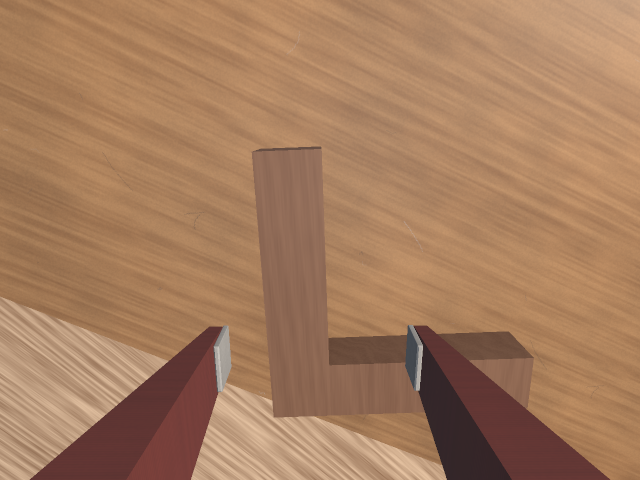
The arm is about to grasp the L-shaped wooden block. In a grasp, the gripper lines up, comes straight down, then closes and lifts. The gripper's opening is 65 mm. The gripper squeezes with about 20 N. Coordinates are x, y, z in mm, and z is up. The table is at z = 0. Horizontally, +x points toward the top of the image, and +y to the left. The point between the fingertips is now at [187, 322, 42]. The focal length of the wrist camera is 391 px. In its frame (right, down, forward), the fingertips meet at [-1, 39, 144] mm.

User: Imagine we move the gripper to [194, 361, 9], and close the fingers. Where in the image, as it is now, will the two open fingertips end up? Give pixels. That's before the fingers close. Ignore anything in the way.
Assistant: [157, 292] and [303, 291]

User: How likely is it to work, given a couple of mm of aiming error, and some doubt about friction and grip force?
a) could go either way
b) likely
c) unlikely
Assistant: c

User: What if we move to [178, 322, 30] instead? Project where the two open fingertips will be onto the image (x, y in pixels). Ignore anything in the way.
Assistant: [237, 348] and [398, 347]

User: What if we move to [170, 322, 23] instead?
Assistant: [241, 357] and [394, 356]

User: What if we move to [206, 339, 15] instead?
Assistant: [200, 272] and [354, 272]
